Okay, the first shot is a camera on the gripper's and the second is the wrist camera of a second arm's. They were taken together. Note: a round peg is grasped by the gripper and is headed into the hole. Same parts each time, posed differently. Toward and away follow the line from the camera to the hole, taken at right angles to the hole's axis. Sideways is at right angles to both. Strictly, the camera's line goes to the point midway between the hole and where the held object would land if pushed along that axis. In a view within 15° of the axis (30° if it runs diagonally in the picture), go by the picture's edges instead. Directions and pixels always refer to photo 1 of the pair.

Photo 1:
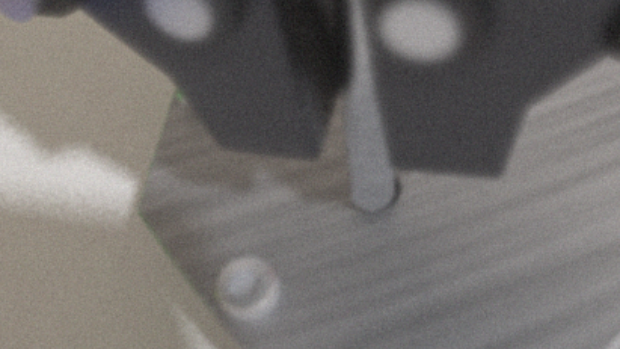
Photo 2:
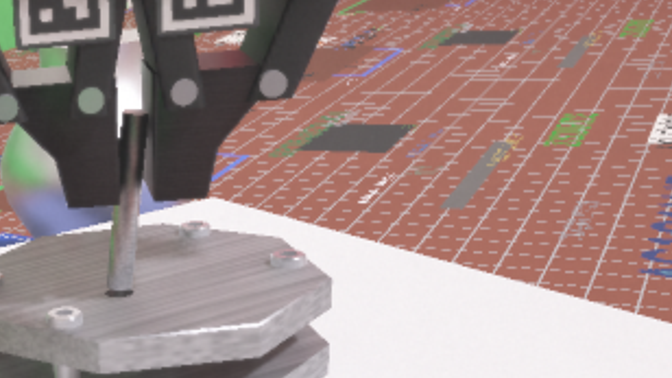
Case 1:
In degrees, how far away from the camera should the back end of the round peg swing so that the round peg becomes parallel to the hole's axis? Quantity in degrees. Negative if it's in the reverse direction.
3

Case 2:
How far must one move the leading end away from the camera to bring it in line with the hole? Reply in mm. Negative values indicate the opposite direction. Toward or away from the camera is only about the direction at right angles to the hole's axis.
1.3

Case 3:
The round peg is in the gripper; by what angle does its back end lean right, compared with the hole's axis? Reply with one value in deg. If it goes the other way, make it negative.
6

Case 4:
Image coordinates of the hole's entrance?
(377,189)

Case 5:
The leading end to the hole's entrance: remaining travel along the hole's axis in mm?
1.8 mm

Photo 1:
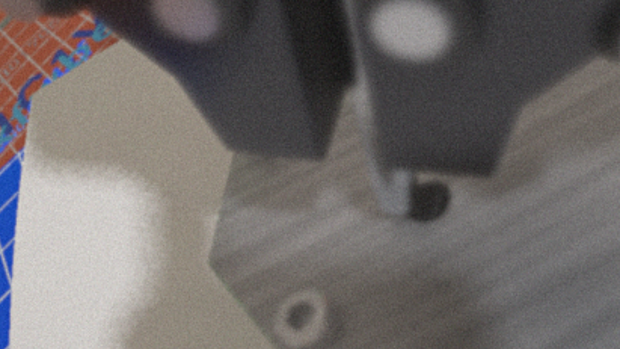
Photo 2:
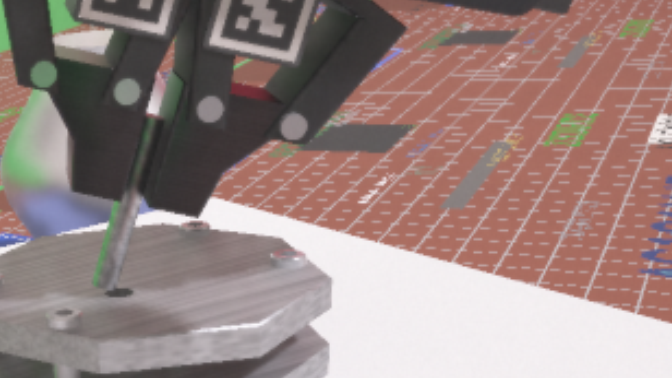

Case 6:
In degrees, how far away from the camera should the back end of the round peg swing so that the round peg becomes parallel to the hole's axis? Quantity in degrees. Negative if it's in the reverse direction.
10

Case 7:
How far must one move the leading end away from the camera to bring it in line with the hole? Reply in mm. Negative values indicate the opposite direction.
-1.8

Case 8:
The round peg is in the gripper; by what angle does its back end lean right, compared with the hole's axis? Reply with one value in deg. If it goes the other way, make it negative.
13

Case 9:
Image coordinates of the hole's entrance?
(427,201)

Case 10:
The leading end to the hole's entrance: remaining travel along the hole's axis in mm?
1.7 mm
